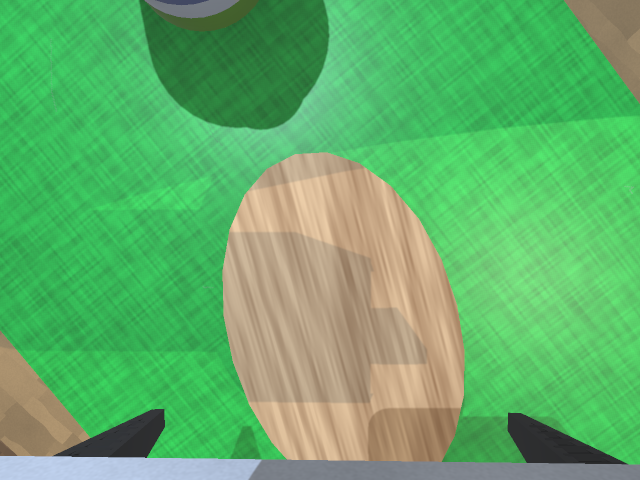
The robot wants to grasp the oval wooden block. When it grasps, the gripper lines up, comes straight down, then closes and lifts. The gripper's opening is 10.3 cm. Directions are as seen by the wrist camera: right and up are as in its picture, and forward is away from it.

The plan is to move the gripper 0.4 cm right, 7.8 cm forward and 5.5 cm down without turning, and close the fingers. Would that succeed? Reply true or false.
false

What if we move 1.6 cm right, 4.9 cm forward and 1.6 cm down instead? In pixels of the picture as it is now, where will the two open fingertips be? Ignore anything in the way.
(244, 408) and (495, 411)
